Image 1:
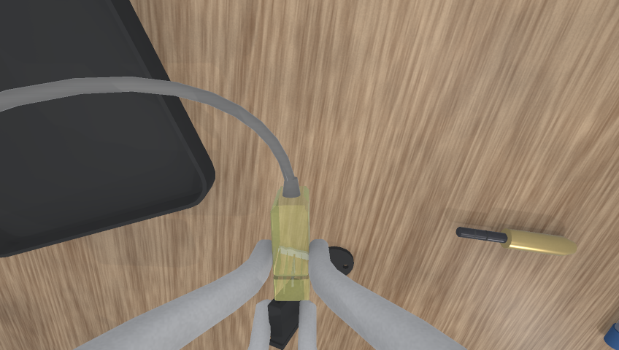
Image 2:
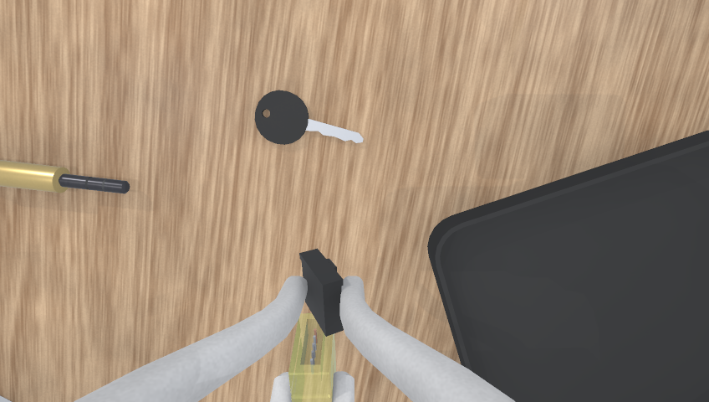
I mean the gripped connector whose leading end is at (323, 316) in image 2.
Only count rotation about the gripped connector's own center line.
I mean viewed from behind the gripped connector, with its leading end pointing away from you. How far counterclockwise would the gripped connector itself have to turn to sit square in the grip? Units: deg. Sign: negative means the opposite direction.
-25.7
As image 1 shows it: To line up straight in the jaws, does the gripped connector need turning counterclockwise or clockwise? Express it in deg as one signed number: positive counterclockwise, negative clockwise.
25.7
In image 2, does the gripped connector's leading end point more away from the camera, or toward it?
Away
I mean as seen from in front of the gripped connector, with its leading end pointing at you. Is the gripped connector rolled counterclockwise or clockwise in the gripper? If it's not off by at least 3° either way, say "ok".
Clockwise
